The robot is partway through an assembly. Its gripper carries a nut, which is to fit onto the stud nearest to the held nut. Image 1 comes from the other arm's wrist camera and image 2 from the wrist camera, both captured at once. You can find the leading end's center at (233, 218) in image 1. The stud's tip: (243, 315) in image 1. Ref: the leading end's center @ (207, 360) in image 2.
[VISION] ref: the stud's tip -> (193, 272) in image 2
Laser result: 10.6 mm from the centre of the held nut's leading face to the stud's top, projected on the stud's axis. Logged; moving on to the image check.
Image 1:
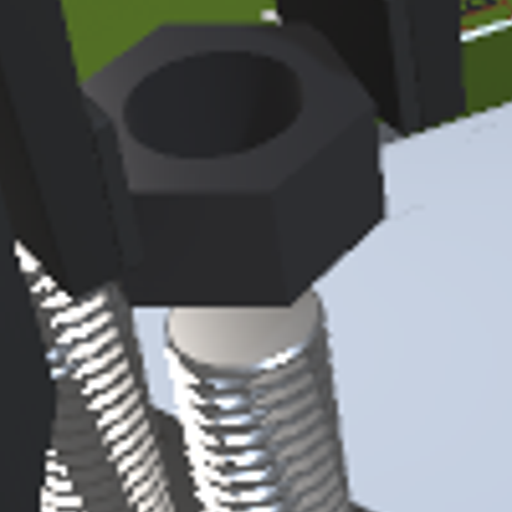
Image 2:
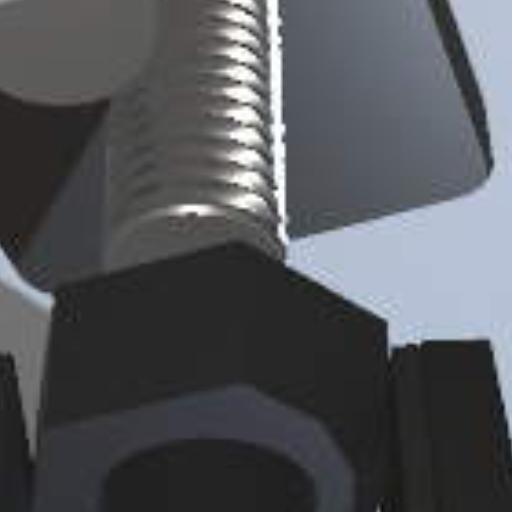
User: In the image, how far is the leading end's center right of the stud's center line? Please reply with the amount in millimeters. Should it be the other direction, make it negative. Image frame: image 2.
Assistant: 1.2

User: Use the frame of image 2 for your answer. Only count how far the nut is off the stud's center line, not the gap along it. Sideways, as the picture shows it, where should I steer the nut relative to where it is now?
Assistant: Further left

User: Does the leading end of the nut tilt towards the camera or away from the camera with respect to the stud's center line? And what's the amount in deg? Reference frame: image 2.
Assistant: towards, 0.6 deg

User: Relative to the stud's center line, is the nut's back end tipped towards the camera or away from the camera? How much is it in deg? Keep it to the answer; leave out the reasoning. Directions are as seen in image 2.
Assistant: away, 0.6 deg

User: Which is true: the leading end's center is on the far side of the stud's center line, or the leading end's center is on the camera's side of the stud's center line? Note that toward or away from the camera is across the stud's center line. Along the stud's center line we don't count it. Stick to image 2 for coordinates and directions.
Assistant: camera's side

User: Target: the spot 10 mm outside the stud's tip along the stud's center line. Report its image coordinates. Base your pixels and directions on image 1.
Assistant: (229, 235)

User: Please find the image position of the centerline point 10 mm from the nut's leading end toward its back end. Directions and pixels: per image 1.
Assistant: (219, 134)

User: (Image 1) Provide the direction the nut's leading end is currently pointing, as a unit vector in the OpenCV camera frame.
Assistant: [0.05, 0.80, 0.59]

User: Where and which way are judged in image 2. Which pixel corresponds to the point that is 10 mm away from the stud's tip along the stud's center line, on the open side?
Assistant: (192, 365)

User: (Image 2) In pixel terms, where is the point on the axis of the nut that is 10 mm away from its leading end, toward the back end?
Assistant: (207, 463)

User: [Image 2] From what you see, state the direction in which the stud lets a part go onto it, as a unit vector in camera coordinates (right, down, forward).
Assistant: [-0.02, -0.75, 0.66]

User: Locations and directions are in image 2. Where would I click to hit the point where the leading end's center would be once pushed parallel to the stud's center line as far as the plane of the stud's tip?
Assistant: (208, 261)

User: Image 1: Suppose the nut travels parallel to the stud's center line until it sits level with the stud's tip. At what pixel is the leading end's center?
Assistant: (247, 303)

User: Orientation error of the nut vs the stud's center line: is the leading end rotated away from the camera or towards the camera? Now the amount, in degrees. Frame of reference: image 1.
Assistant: away, 0.5 deg

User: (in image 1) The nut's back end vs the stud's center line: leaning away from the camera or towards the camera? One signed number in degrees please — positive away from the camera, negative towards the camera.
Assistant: -0.5
